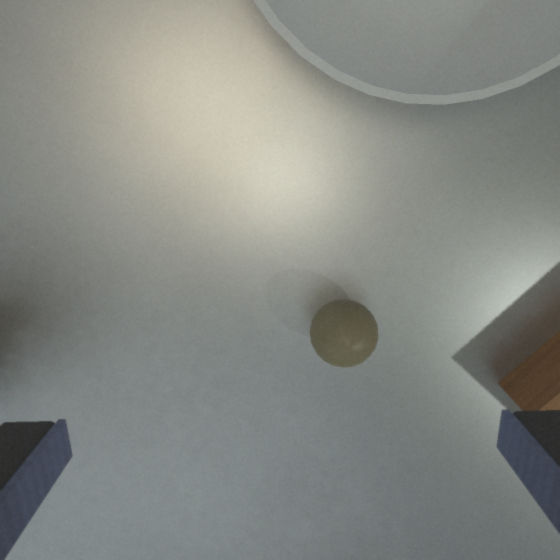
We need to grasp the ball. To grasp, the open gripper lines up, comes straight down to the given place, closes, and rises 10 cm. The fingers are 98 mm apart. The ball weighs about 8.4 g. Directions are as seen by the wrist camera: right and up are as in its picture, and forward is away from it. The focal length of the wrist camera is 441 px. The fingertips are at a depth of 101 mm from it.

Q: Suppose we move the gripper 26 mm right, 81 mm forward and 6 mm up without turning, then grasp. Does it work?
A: No

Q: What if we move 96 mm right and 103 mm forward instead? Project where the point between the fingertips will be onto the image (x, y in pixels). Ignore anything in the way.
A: (488, 355)

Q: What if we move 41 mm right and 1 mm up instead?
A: (461, 425)

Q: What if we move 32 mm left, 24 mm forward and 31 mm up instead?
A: (168, 295)
